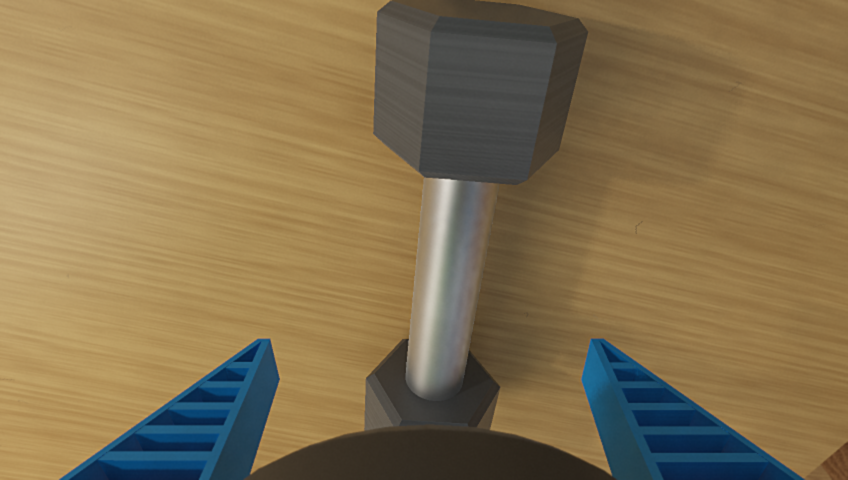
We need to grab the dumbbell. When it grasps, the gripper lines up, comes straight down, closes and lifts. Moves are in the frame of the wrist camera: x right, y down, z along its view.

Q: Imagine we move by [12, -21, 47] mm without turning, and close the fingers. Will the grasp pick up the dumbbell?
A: Yes

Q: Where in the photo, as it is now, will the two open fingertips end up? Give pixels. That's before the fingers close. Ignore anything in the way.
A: [344, 272] and [574, 272]
